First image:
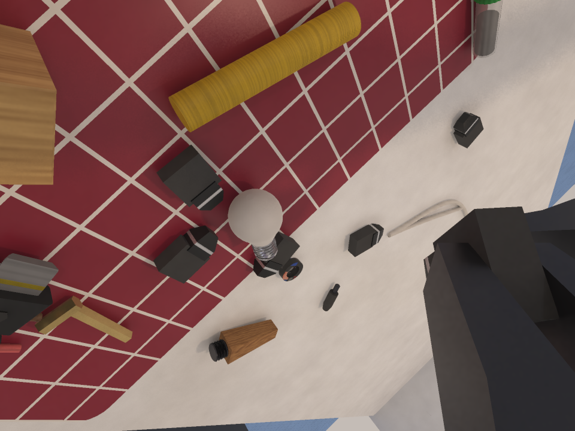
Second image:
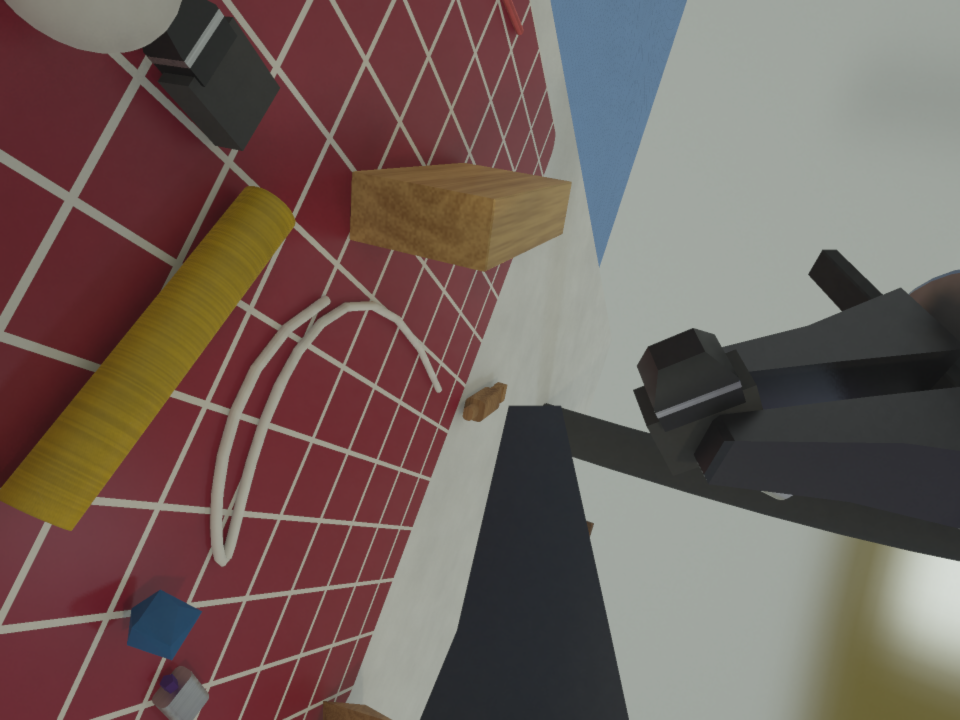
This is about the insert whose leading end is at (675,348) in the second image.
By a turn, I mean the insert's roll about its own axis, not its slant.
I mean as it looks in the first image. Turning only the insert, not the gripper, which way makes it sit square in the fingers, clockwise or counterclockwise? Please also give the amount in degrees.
3.3 degrees clockwise

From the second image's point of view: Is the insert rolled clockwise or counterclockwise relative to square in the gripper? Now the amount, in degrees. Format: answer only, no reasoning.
3.3 degrees clockwise
